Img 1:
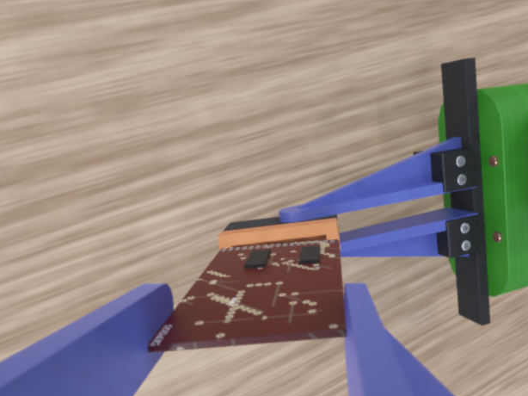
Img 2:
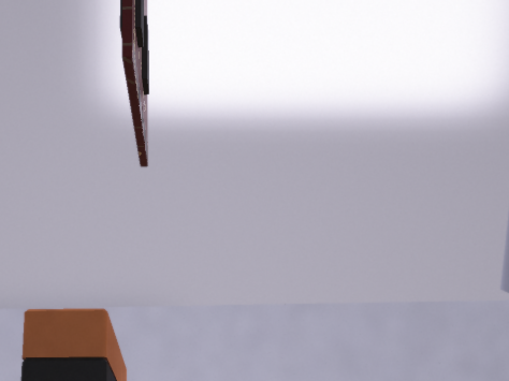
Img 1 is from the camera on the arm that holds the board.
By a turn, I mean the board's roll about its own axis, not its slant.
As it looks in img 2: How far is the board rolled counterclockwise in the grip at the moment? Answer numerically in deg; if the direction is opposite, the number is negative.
-5

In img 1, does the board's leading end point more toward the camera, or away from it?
Away

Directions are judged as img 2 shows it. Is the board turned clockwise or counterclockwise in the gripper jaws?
Clockwise
